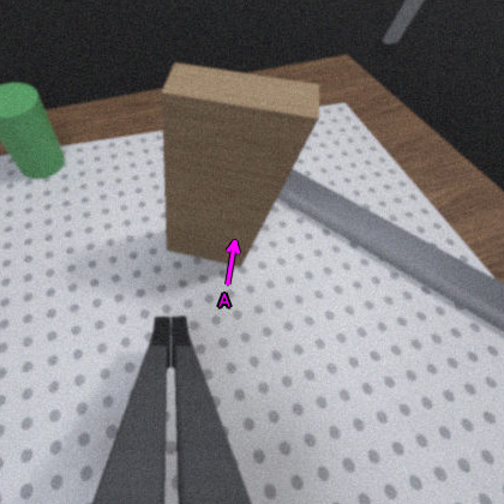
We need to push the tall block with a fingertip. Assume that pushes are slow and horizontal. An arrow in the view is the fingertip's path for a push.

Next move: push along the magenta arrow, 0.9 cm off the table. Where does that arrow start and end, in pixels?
From (227, 283) to (234, 241)

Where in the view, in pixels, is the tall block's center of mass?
(217, 194)

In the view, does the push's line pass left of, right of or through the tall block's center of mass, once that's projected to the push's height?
Right of it

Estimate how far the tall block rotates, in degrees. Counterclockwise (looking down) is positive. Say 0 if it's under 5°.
33
